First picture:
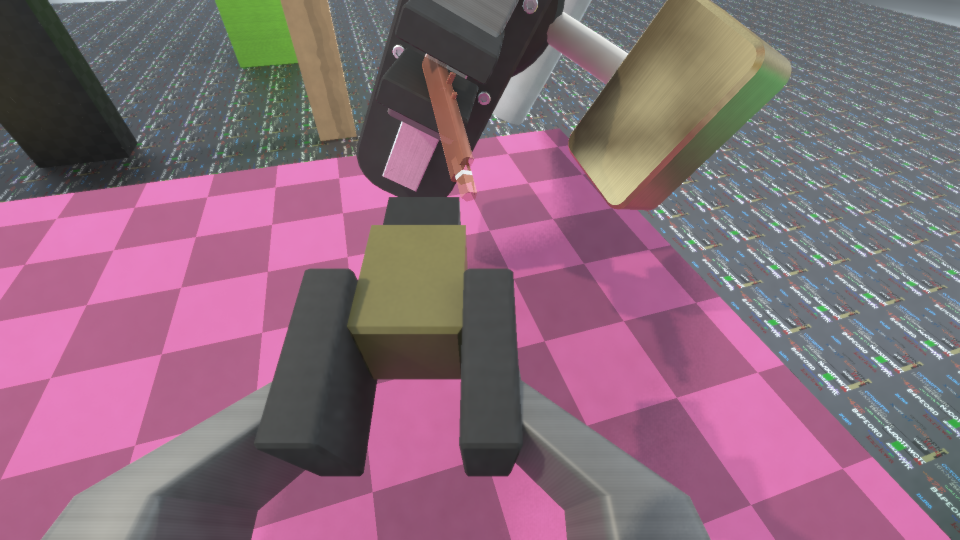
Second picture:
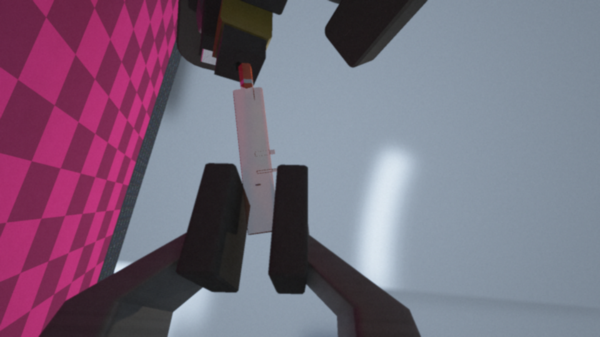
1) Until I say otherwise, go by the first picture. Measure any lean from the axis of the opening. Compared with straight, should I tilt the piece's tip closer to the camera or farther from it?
Closer to the camera.

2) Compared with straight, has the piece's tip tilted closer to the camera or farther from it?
Farther from the camera.

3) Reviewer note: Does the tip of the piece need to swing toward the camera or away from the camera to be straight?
The tip needs to swing 11.9° toward the camera.

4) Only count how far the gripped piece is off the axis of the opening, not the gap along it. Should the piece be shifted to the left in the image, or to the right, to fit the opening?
It should be shifted to the left.

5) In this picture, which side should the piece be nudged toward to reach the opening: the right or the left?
It should be nudged toward the left.

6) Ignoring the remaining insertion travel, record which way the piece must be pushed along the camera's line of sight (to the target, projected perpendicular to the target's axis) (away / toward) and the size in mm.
Away, 1 mm

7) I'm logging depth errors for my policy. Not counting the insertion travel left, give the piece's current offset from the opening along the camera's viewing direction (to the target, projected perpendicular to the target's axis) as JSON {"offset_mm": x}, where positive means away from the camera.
{"offset_mm": -1}

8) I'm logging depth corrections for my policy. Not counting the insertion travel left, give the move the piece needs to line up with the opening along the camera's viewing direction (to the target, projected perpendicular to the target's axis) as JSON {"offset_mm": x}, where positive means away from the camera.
{"offset_mm": 1}

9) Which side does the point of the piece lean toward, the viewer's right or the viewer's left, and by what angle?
The viewer's right, 14.7°

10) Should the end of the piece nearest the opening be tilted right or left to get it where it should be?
left
